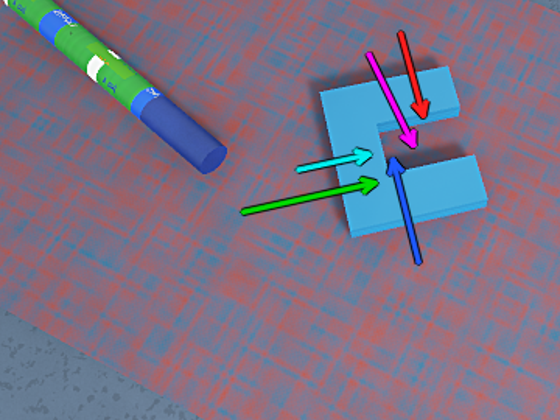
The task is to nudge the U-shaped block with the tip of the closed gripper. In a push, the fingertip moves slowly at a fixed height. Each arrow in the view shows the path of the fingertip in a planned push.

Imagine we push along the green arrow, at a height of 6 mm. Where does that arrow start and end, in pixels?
From (243, 212) to (375, 182)

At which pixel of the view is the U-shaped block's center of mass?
(394, 150)

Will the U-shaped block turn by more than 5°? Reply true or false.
true
